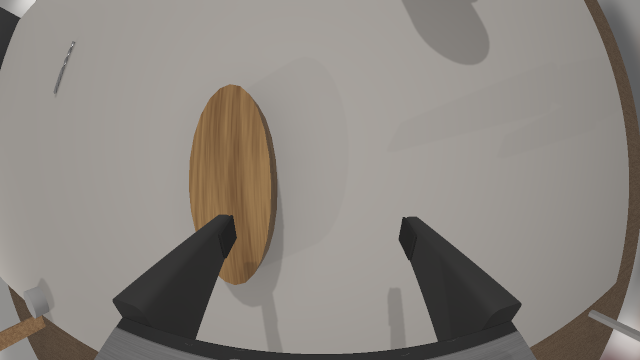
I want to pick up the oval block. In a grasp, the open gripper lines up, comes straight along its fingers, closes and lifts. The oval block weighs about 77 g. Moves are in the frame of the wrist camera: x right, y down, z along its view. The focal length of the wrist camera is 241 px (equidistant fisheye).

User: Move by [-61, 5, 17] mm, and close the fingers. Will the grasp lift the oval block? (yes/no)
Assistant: no

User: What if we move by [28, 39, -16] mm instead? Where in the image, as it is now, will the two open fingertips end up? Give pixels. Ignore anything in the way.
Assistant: [287, 315] and [452, 303]

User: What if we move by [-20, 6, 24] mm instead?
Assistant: [219, 227] and [355, 231]
